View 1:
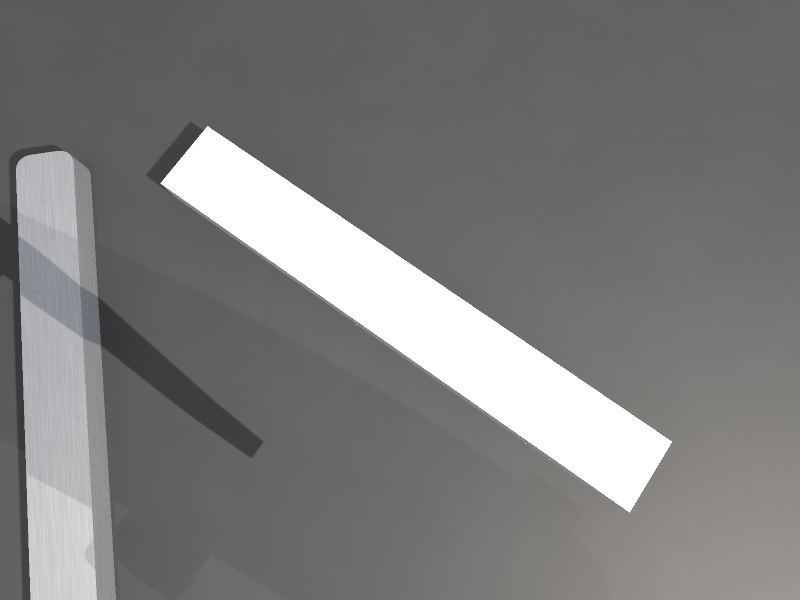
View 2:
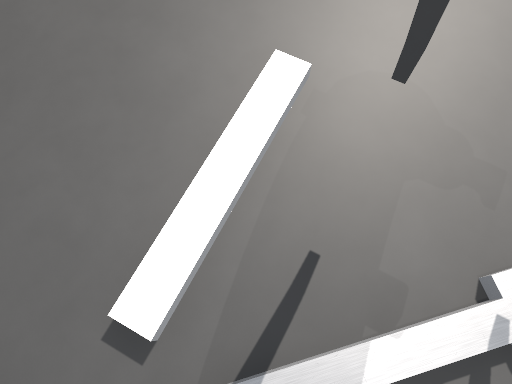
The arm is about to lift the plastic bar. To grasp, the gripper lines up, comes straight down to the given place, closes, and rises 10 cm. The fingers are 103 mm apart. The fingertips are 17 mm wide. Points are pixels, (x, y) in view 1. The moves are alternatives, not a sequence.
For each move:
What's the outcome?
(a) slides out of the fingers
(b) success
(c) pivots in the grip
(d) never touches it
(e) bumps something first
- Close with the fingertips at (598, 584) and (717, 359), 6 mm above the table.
b
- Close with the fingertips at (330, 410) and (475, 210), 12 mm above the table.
b
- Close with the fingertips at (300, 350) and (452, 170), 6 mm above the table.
b
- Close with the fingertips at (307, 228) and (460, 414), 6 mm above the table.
e
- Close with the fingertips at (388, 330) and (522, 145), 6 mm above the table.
e
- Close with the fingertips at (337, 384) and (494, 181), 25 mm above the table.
d
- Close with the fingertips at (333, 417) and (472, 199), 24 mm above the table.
d
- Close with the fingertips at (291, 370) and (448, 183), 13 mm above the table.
b
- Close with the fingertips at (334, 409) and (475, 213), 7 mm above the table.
b
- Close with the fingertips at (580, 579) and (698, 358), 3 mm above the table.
b
